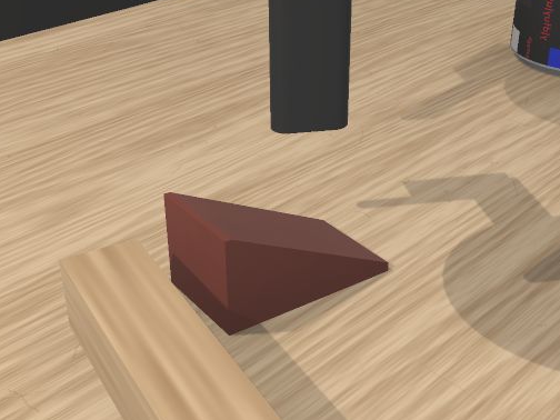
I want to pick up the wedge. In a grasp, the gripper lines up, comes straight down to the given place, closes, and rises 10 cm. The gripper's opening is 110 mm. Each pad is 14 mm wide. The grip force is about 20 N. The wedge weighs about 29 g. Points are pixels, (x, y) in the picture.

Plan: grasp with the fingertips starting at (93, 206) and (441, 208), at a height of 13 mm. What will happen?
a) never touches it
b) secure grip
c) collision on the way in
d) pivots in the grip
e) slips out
e
